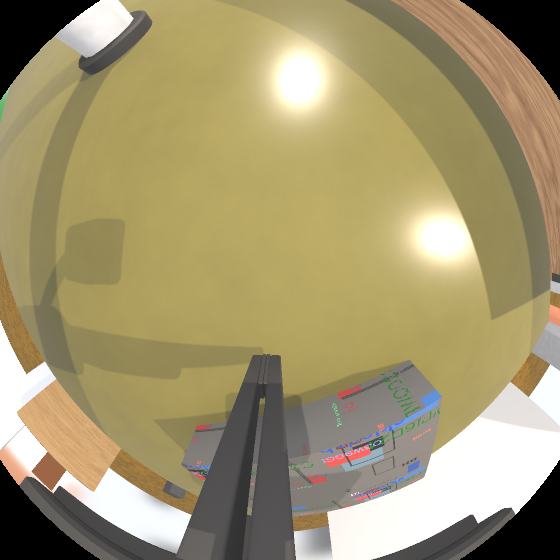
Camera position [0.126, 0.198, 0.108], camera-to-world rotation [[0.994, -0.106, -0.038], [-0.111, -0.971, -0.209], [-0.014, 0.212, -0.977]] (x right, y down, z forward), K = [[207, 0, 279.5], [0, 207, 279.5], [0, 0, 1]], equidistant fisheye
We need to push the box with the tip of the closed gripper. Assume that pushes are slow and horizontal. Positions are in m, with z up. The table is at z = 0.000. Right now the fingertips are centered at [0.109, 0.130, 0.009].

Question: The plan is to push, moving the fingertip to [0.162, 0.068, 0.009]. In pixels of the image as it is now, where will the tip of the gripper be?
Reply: [350, 417]

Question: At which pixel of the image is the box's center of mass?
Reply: [328, 472]

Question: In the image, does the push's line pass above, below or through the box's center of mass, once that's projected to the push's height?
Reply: Above it

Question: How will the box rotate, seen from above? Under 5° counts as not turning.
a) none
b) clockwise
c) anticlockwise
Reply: b

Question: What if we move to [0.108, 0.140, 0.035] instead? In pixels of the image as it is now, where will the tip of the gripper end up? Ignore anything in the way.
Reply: [256, 376]
